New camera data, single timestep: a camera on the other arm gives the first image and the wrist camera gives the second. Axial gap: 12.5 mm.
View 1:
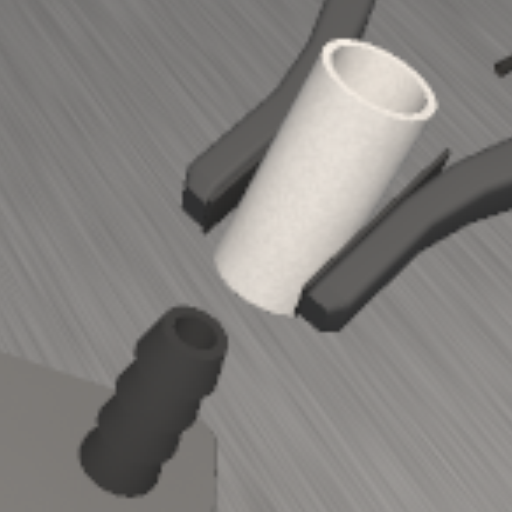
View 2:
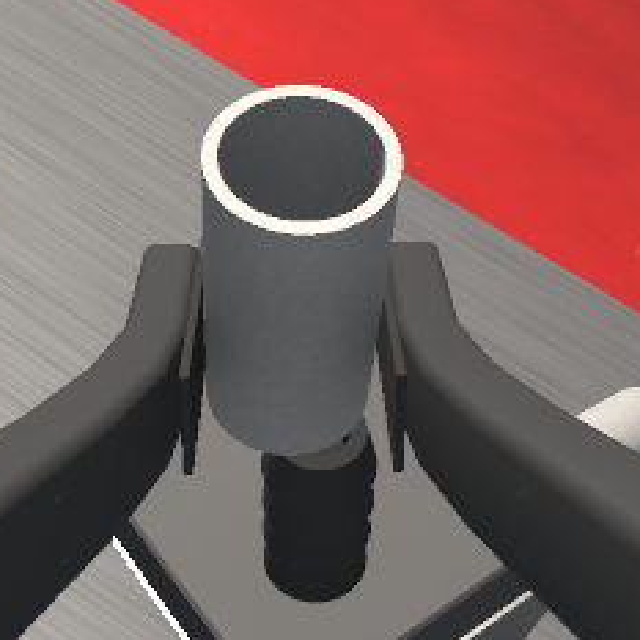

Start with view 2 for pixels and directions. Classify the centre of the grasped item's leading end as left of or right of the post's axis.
left
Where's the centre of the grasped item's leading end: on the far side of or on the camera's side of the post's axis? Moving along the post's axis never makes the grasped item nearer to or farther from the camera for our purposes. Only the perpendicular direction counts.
camera's side
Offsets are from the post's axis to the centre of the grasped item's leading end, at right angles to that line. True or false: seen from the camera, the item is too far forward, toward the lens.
True
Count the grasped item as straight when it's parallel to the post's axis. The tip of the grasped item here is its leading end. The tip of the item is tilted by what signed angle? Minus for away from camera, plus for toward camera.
-2.0°
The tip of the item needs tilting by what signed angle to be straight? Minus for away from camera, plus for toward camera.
+2.0°
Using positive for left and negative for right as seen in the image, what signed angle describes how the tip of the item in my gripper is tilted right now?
1.9°
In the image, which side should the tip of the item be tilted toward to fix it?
Right
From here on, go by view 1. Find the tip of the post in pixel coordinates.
(195, 332)
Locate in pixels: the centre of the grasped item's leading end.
(266, 275)
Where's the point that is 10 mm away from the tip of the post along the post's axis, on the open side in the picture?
(226, 280)
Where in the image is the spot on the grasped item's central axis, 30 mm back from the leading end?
(372, 91)
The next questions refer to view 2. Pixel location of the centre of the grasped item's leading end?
(287, 387)
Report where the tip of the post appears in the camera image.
(320, 430)
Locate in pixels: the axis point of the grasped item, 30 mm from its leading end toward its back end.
(300, 172)
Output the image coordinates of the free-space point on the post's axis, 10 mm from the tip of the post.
(322, 374)
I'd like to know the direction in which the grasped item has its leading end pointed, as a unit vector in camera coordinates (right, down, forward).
[-0.03, 0.72, 0.70]
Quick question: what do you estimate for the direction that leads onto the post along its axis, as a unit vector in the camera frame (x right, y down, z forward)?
[0.00, 0.74, 0.67]
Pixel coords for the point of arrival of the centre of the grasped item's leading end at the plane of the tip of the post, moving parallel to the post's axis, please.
(286, 457)
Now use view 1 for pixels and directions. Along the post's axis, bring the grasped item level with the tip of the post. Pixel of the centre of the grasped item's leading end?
(227, 340)
